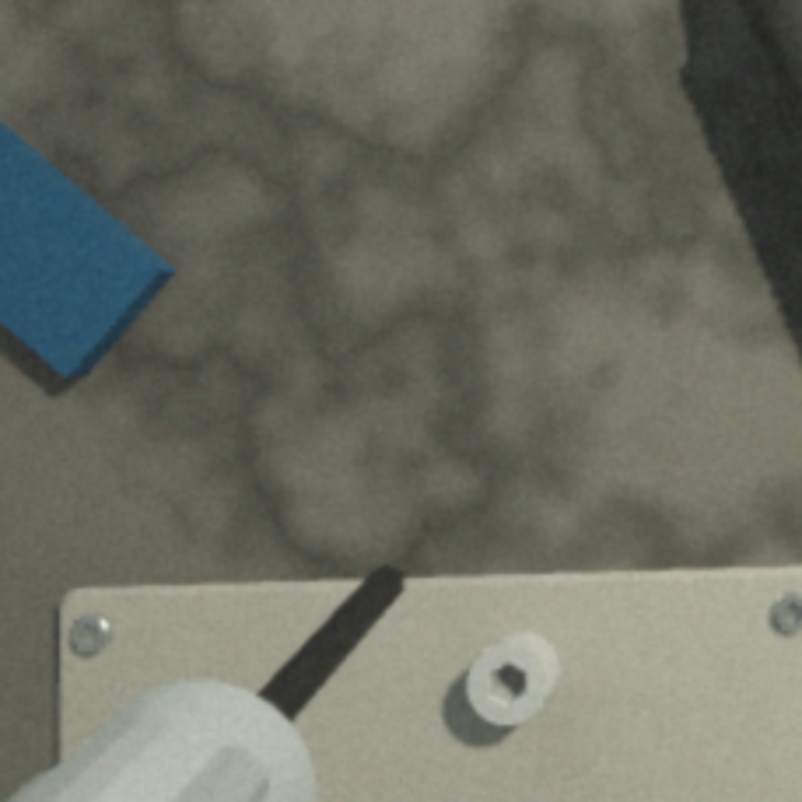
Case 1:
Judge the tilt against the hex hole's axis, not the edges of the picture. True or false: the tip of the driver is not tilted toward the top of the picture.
False
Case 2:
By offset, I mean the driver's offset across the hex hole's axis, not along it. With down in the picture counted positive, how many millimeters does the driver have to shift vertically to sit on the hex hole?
16.7 mm
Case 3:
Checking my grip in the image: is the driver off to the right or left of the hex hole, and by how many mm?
Left, 10.0 mm
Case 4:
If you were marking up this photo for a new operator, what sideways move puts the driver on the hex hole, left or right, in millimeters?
Right, 10.0 mm
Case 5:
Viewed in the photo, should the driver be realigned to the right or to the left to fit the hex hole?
Right
